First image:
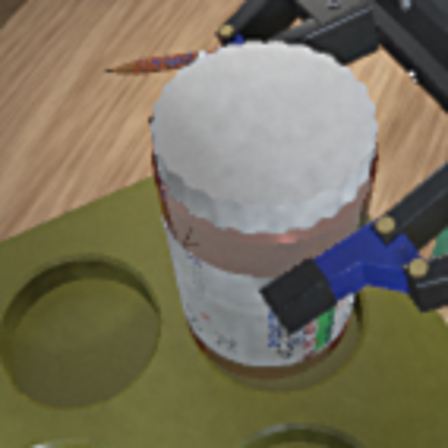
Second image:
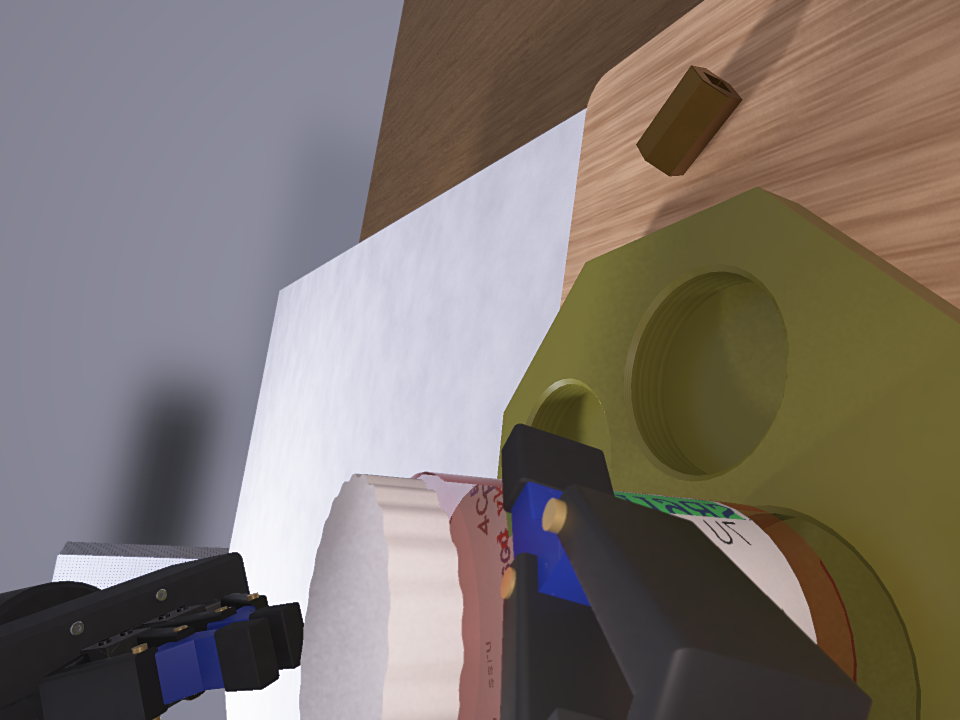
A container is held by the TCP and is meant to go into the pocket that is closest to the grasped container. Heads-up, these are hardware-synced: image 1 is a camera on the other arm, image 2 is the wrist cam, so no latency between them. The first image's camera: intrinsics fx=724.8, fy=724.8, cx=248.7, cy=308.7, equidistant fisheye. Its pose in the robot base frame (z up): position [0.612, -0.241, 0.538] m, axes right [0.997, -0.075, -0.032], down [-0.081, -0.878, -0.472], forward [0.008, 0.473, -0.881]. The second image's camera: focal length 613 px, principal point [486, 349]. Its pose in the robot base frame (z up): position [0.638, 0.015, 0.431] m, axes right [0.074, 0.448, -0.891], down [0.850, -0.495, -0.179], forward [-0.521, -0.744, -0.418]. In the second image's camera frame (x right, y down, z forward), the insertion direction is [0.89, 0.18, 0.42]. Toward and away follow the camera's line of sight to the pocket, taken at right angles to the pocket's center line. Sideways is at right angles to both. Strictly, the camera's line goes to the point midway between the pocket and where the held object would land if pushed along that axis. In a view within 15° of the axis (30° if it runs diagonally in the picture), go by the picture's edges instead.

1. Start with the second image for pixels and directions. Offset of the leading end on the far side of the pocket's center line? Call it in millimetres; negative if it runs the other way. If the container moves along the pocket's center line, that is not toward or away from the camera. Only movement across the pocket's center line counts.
+2
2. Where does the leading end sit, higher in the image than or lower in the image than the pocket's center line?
higher
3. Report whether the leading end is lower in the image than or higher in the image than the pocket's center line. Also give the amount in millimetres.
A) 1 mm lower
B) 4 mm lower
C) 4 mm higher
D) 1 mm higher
C
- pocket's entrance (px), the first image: [278, 311]
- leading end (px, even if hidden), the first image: [267, 305]
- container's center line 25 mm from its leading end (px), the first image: [267, 272]
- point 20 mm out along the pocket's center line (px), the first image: [279, 286]
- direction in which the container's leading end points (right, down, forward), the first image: [0.03, 0.47, 0.88]
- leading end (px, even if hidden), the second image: [741, 629]
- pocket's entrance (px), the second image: [773, 647]
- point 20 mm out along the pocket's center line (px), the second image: [716, 649]
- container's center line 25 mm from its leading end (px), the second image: [667, 630]
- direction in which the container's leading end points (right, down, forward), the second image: [0.89, 0.18, 0.42]
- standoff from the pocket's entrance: 8 mm
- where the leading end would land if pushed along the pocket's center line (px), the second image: [763, 629]
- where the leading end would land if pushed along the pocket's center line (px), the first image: [267, 315]
